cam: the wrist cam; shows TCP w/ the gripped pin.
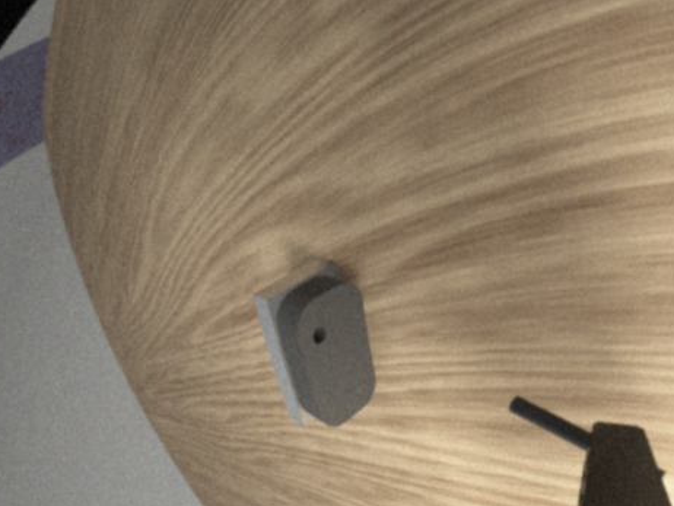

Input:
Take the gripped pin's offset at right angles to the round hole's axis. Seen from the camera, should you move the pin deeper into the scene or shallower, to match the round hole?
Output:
Deeper
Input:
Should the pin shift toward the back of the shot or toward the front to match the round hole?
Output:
Toward the back
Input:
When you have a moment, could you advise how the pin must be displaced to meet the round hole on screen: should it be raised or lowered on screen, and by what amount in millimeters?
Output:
Lowered, 5.2 mm
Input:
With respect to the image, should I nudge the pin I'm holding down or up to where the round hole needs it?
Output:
down
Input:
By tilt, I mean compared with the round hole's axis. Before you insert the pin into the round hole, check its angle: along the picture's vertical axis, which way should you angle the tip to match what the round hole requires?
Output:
Down
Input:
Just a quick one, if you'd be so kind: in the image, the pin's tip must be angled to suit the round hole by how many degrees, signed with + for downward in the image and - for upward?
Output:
+2.2°
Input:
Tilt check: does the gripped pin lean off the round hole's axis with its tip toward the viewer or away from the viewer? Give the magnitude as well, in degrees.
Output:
2.8° toward
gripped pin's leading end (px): [514, 403]
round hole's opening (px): [319, 335]
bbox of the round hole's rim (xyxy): [312, 327, 326, 344]
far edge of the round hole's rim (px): [325, 338]
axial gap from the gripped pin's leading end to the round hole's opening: 85.3 mm
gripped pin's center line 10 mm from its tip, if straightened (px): [550, 420]
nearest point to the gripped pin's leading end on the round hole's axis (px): [521, 431]
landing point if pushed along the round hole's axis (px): [305, 311]
